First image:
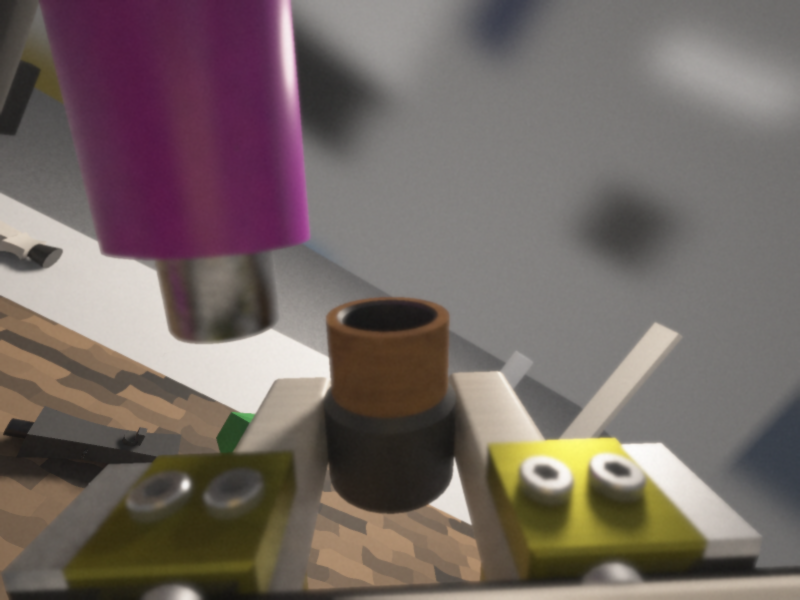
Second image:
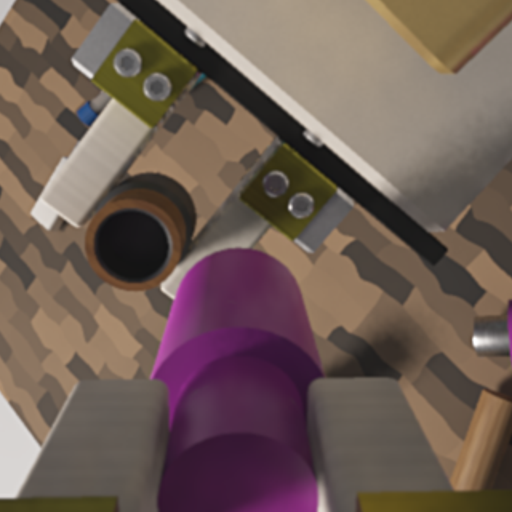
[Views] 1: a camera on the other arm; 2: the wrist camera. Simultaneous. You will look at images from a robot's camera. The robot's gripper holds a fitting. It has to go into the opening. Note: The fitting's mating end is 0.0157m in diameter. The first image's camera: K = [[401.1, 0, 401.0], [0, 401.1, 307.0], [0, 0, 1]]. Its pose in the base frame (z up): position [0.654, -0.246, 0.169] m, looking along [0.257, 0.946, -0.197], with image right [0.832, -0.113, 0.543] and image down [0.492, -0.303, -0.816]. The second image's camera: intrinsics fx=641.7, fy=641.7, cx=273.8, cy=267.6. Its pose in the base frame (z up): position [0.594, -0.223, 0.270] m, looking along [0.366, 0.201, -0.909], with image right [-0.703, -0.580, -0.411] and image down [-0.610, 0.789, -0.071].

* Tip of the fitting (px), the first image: (227,325)
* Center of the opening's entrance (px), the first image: (387,314)
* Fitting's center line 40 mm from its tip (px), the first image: (180,20)
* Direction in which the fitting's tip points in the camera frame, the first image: [0.01, 0.95, 0.31]
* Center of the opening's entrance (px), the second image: (132,246)
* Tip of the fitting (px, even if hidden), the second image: (239,290)
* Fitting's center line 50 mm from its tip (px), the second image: (238,394)
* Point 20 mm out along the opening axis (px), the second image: (116,272)
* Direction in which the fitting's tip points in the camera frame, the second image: [-0.05, -0.28, 0.96]
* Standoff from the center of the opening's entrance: 1 mm
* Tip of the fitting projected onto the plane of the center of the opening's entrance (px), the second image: (239,288)
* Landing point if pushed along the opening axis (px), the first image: (228,332)
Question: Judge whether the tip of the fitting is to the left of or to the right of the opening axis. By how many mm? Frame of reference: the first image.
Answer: Left, 26 mm
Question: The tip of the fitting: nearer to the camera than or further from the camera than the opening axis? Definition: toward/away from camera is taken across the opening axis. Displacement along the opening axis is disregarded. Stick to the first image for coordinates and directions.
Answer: Nearer
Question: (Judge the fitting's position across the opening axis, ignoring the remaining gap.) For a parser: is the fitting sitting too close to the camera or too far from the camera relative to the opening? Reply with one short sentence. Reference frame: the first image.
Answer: It is too close to the camera.
